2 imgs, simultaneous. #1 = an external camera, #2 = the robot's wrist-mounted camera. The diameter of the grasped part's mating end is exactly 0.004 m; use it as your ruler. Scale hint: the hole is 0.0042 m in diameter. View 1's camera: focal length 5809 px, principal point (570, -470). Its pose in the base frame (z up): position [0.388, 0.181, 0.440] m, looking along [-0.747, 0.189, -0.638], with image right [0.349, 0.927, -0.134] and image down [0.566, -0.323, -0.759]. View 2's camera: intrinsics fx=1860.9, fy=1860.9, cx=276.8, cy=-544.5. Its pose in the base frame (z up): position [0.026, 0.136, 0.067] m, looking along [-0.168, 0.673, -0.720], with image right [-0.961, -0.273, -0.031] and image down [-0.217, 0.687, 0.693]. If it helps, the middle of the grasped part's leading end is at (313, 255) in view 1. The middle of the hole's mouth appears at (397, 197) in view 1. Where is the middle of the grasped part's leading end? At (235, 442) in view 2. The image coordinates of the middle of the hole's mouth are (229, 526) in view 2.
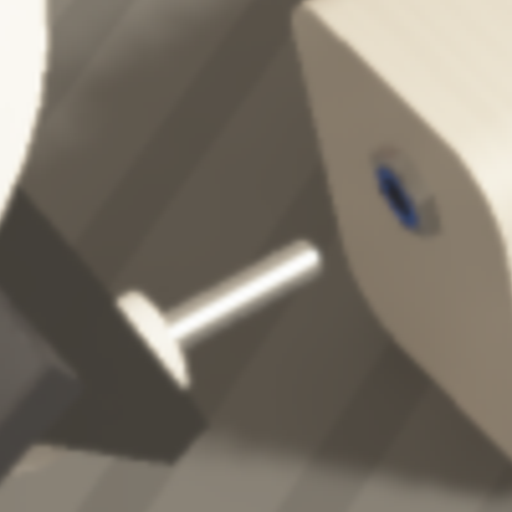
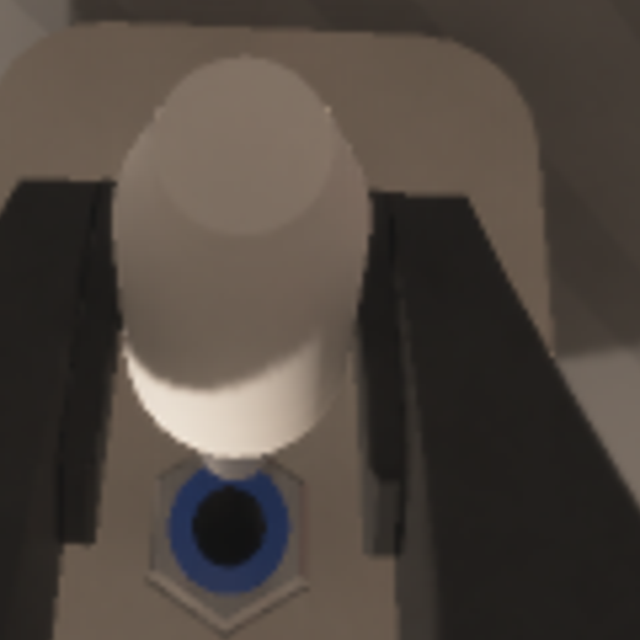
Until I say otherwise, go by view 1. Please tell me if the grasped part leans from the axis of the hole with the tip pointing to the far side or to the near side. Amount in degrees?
far side, 3°
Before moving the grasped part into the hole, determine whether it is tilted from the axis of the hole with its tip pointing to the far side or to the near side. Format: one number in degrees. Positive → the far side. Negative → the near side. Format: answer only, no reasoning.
3
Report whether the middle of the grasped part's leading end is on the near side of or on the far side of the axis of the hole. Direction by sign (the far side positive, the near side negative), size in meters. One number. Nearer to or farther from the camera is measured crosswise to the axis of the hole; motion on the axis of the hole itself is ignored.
0.001
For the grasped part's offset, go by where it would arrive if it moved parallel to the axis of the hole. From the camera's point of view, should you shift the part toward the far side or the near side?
The near side
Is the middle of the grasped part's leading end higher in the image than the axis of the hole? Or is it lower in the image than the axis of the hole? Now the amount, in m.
lower, 0.001 m
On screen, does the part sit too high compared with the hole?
No
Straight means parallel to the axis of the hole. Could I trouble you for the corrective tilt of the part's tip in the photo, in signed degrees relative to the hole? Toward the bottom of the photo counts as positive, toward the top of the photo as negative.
-2°
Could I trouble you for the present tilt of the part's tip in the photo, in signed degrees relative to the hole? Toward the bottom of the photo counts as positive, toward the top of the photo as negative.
+2°
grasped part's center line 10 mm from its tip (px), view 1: (226, 303)
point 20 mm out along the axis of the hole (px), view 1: (225, 300)
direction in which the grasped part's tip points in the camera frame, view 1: [0.82, -0.41, 0.41]
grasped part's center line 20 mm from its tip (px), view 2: (238, 319)
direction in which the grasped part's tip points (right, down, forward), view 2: [-0.02, 0.68, 0.74]
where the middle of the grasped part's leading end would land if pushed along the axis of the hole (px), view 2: (232, 502)
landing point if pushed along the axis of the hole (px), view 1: (398, 205)
